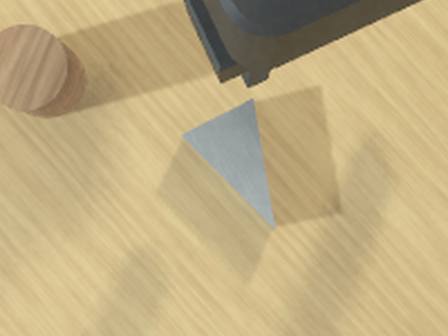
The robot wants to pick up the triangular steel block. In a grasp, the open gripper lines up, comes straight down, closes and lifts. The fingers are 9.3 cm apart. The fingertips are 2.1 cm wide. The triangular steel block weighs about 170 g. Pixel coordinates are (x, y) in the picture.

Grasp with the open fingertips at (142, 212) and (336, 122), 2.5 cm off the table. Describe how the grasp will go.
The fingers miss it, and close on air.
